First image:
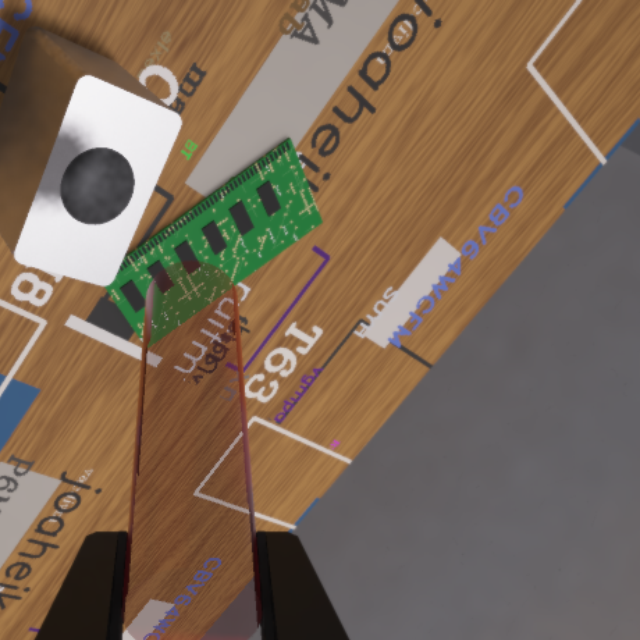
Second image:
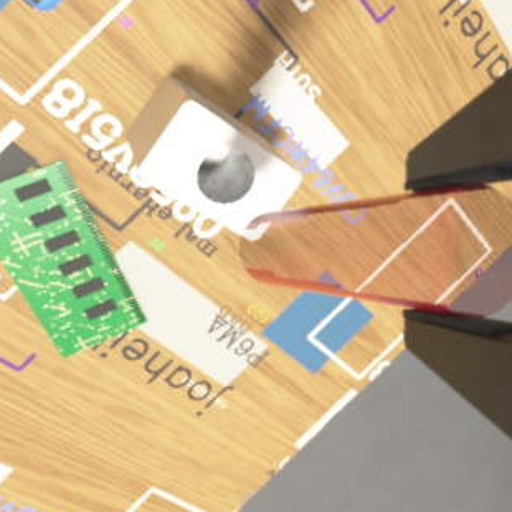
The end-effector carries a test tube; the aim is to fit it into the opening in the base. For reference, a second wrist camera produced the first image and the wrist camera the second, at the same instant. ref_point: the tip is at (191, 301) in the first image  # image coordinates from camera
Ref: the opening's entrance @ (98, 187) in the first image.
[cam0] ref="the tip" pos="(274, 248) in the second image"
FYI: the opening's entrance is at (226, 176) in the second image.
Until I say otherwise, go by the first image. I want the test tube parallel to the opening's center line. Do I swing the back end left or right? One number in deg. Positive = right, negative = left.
24

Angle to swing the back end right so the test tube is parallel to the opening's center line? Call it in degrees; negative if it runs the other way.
24

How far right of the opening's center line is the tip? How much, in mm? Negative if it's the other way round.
-0.4

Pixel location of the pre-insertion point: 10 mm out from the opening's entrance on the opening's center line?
(109, 199)

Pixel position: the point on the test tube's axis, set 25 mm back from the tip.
(191, 353)

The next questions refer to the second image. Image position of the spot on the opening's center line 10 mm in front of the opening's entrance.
(231, 184)

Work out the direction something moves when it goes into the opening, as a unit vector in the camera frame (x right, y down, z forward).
[-0.40, -0.42, 0.82]

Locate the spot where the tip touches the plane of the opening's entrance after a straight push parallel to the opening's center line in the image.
(223, 175)

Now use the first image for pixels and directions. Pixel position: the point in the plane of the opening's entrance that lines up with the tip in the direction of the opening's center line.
(97, 190)
